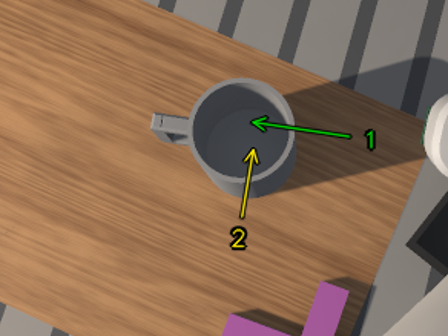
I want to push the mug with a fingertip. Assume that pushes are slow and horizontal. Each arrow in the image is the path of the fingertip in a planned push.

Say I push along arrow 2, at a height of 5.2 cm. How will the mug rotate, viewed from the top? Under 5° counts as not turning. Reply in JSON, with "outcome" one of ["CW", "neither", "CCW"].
{"outcome": "CCW"}
